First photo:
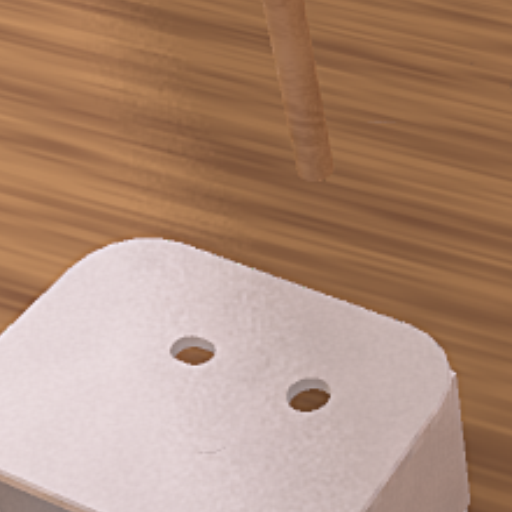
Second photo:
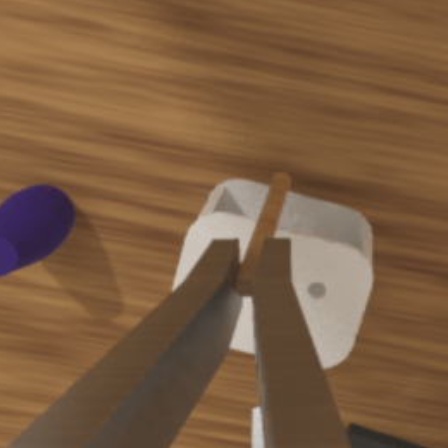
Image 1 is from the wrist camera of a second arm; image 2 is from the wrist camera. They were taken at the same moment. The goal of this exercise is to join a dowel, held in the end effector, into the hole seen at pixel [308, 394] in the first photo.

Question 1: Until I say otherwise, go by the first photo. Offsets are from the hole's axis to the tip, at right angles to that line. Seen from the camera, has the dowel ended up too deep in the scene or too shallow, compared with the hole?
Too deep
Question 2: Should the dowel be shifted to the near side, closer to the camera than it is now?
Yes
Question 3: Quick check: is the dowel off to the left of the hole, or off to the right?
It's off to the right.
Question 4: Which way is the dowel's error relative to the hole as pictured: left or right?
Right
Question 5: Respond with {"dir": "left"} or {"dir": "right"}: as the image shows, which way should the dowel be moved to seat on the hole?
{"dir": "left"}
